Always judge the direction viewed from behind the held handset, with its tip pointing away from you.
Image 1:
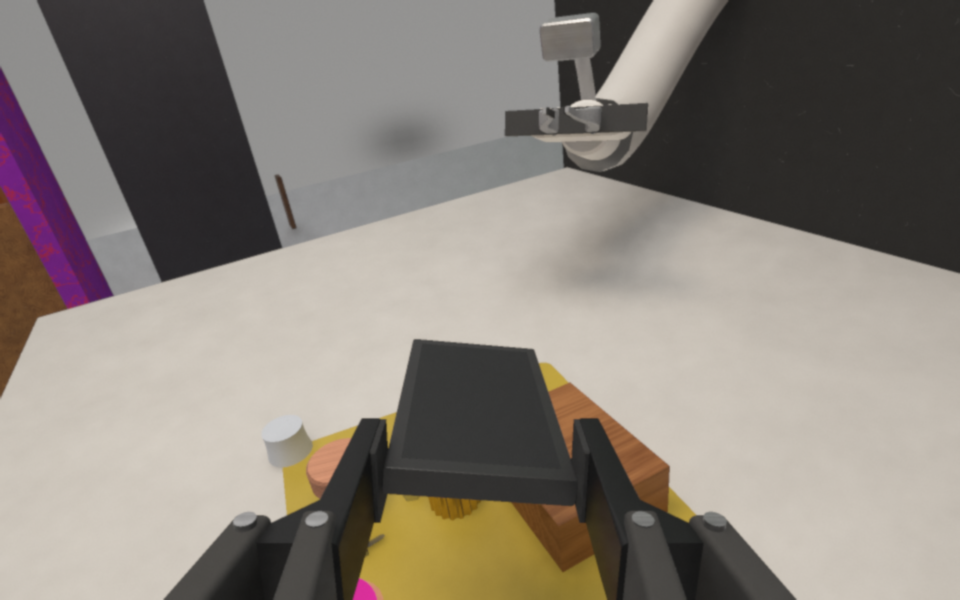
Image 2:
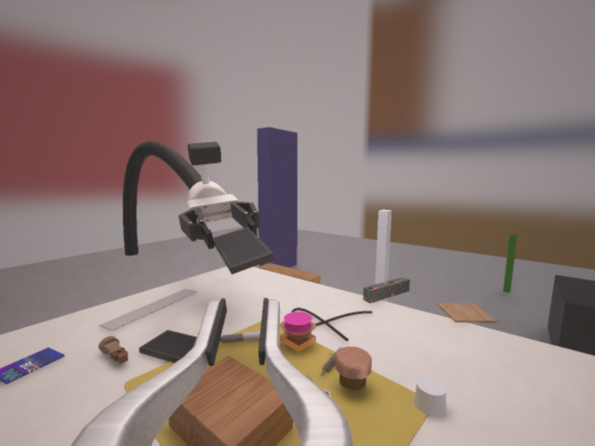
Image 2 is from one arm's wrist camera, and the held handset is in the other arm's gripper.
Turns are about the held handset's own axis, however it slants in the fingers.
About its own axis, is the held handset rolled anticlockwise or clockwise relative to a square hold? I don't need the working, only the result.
clockwise
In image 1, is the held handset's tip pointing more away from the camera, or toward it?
away
